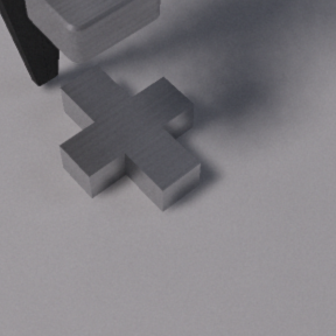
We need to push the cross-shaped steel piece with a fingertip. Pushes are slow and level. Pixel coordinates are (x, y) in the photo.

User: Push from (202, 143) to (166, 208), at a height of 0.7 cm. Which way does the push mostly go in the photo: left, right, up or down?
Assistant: down

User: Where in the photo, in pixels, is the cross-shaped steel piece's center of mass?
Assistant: (128, 135)

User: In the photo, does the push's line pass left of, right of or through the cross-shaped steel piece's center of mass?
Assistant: Right of it

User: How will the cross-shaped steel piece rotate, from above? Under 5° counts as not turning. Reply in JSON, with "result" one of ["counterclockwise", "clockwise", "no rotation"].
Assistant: {"result": "clockwise"}
